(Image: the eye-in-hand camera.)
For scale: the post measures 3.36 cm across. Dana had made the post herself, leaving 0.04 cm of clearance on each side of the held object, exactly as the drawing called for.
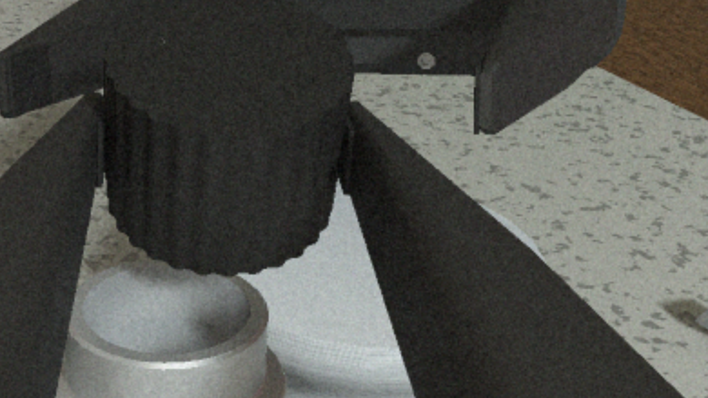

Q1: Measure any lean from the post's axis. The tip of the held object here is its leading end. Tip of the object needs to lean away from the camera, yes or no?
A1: No

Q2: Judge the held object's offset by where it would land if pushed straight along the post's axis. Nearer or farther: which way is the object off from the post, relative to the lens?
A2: Farther

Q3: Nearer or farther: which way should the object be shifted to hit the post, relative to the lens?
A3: Nearer

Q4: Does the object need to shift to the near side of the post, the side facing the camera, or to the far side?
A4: near

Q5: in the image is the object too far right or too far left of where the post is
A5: too far right

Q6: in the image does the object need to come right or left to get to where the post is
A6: left
